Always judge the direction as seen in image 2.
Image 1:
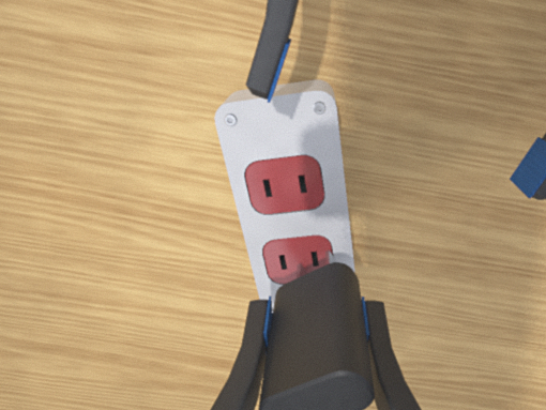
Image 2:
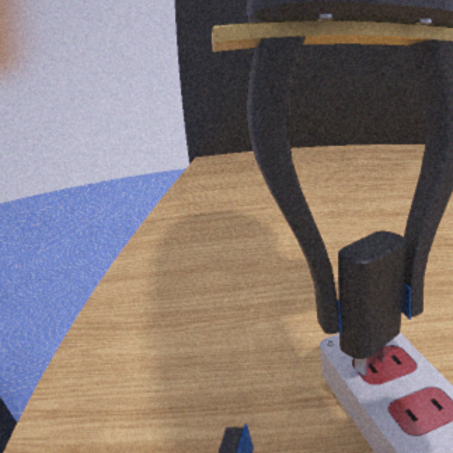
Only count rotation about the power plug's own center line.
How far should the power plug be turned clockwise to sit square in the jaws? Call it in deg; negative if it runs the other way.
30

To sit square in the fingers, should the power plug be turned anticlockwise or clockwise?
clockwise
